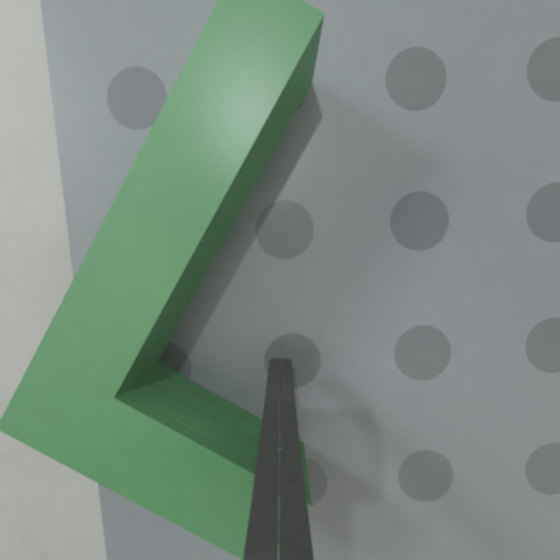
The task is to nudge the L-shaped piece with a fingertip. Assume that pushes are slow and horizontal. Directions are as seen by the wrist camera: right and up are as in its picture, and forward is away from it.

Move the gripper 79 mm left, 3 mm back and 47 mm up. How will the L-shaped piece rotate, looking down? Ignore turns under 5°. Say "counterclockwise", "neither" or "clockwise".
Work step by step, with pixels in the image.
The push goes from [280, 361] to [75, 241].
In the image, it goes mostly left.
The center of mass is at [182, 308].
The push's line passes through the center of mass.
Pushing left, through the center of mass, slides it with almost no turn.
Answer: neither

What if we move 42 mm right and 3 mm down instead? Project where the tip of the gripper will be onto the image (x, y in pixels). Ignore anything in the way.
[386, 369]

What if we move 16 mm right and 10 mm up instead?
[320, 335]
